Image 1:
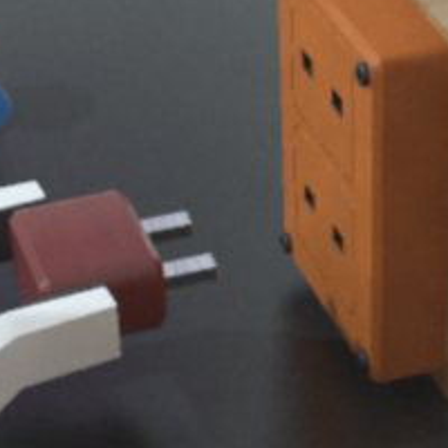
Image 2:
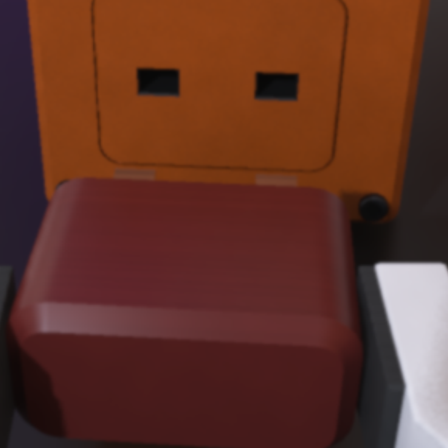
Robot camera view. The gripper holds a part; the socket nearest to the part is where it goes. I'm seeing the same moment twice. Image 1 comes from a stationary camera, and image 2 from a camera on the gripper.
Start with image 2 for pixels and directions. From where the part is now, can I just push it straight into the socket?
Yes. It's lined up and straight, so guide it straight in.

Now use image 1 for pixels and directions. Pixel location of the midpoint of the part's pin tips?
[202, 244]

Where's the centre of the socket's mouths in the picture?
[323, 218]

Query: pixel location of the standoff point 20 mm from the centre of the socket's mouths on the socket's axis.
[252, 233]

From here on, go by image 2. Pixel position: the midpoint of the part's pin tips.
[205, 181]

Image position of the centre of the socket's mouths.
[217, 84]

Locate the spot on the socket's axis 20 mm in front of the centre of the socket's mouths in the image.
[210, 138]

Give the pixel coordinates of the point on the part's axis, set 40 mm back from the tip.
[185, 352]

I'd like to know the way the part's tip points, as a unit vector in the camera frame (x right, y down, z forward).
[0.08, -0.57, 0.82]

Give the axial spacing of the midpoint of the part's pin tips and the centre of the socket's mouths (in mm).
33.7 mm

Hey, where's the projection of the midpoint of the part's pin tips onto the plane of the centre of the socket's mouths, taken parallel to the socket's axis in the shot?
[217, 84]

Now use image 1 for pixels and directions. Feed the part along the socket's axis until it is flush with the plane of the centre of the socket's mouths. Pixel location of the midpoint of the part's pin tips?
[323, 218]
